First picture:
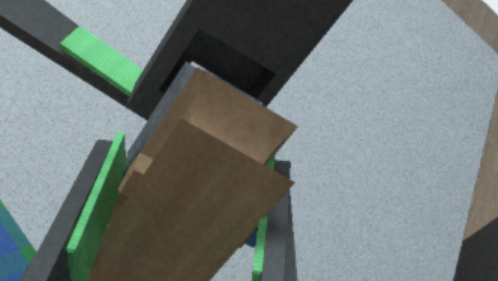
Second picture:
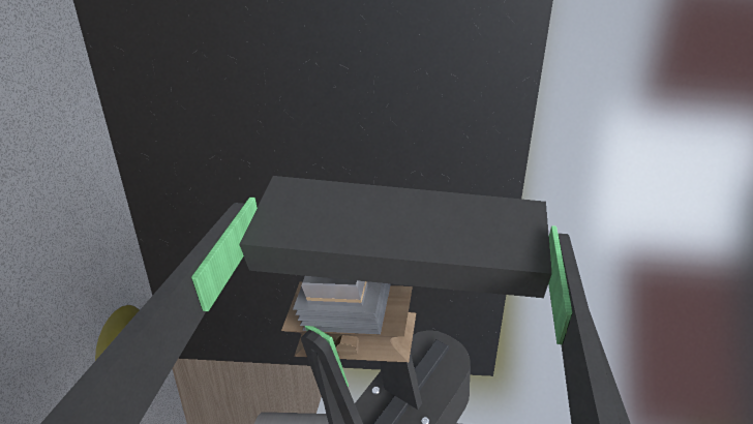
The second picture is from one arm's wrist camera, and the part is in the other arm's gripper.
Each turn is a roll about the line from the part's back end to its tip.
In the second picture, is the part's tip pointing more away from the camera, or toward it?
toward
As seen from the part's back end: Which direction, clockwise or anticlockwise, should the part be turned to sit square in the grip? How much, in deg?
anticlockwise, 28°
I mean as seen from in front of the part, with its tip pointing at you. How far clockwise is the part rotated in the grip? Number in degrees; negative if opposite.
-28
